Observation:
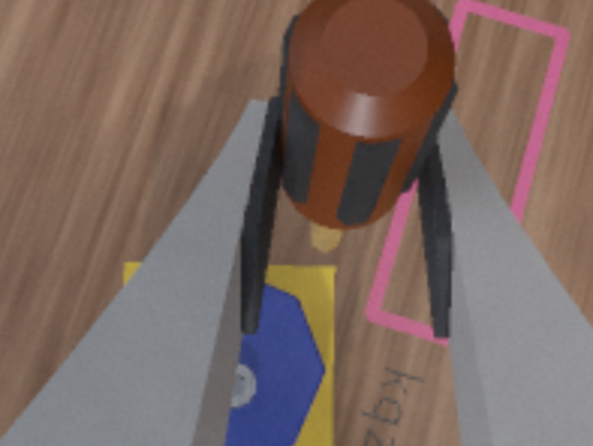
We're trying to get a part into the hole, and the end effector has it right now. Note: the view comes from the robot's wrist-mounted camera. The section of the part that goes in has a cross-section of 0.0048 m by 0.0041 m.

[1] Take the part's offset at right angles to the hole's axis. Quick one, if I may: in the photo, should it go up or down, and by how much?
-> Down, 15.9 mm
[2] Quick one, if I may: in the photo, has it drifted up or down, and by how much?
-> Up, 15.9 mm
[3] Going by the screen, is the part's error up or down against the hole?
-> The error is up on the screen.
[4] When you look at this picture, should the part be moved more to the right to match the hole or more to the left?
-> left
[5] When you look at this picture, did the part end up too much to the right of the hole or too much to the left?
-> right
